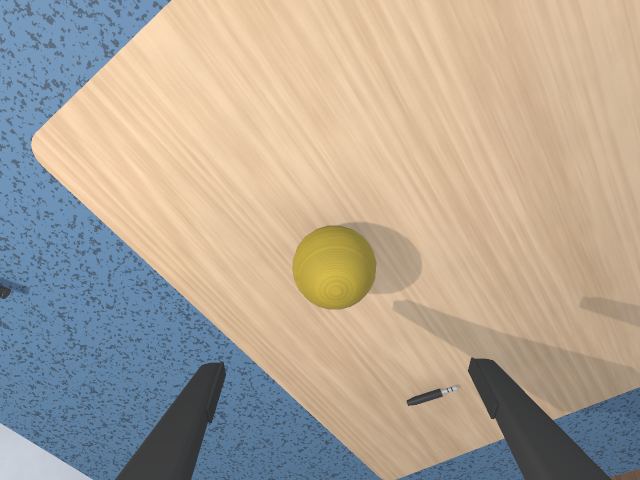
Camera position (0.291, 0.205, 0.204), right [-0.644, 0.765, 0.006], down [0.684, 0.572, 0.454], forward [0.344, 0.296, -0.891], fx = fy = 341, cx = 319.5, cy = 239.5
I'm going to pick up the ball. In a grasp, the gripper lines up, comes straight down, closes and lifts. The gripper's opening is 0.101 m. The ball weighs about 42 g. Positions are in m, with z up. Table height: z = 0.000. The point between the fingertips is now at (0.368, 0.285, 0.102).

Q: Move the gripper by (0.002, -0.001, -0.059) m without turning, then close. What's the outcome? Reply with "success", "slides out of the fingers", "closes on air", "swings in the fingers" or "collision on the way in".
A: slides out of the fingers

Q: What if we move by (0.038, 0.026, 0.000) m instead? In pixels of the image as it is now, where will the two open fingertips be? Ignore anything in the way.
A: (226, 437) and (439, 433)
